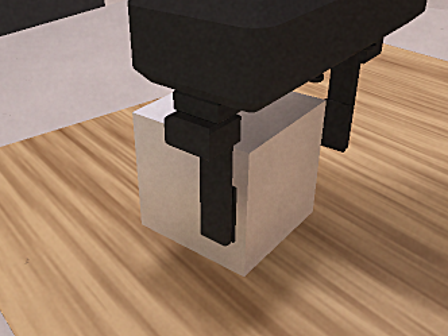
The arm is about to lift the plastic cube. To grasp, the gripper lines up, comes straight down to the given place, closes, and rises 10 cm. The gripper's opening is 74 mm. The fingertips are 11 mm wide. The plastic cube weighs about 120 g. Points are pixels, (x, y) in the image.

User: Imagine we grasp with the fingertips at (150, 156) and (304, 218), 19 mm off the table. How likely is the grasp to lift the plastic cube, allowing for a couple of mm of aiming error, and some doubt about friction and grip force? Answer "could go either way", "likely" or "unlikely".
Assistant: likely
